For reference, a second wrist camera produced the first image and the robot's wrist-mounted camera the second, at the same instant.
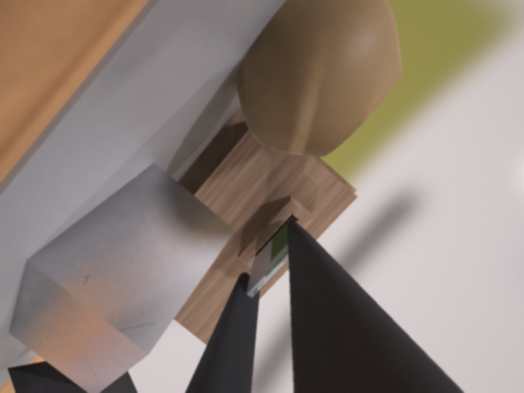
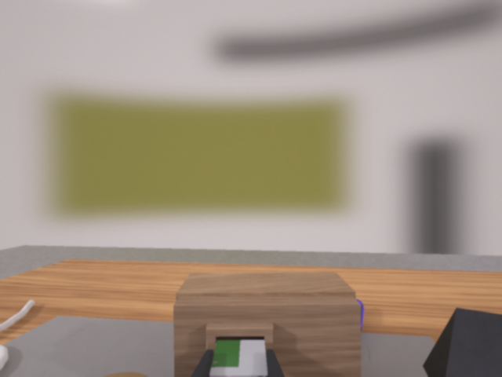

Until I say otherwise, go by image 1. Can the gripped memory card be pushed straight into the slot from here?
Yes. It's lined up and straight, so slide it straight in.
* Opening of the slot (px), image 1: [274, 238]
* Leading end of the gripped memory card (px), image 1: [273, 240]
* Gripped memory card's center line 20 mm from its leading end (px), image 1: [272, 258]
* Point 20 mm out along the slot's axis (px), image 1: [274, 255]
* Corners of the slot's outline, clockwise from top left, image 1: [291, 214], [297, 219], [258, 261], [252, 256]
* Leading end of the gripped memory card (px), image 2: [240, 342]
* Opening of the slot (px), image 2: [239, 340]
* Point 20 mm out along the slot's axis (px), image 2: [238, 360]
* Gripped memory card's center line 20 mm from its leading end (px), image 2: [239, 362]
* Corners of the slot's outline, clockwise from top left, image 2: [215, 337], [264, 337], [264, 343], [215, 343]
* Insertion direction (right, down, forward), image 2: [0.01, -0.01, 1.00]
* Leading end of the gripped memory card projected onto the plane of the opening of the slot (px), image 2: [240, 340]
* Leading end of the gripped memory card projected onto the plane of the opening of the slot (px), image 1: [274, 239]
